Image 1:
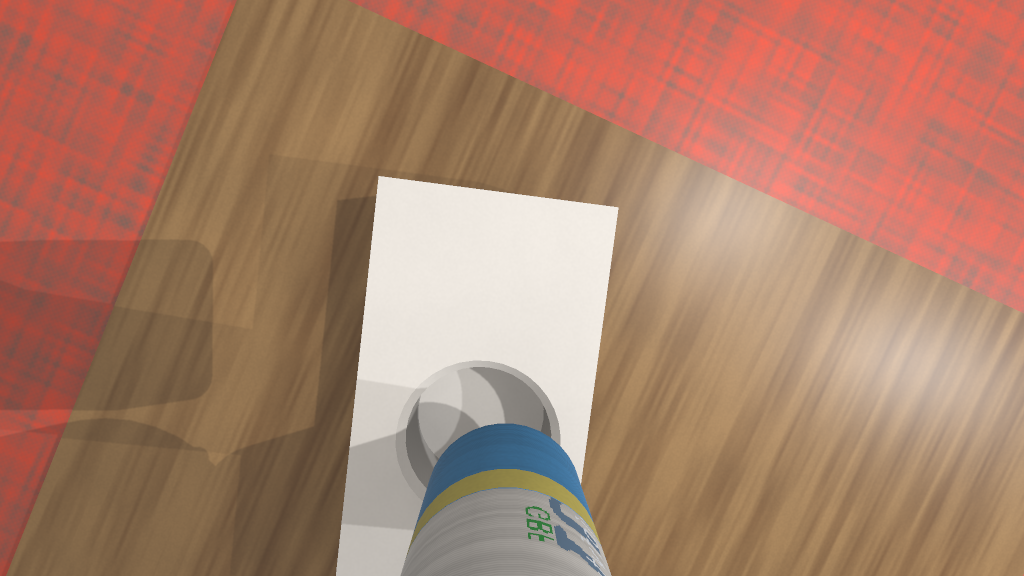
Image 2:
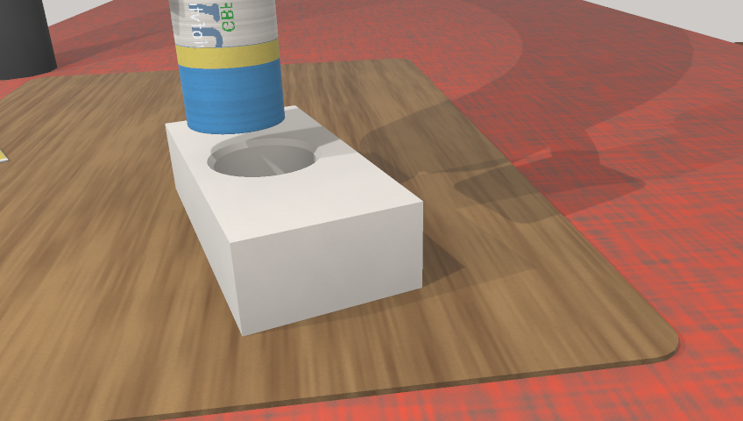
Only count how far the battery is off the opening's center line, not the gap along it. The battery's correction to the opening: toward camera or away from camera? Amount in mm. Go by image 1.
Toward camera, 7.4 mm.
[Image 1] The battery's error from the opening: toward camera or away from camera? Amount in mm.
Away from camera, 7.4 mm.
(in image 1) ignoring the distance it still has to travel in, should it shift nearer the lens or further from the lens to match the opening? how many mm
nearer the lens, 7.4 mm
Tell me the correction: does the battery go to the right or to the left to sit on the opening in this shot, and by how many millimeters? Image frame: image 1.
To the left, 6.2 millimeters
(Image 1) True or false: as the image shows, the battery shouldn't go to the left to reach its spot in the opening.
False
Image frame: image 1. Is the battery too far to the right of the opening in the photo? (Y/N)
Y
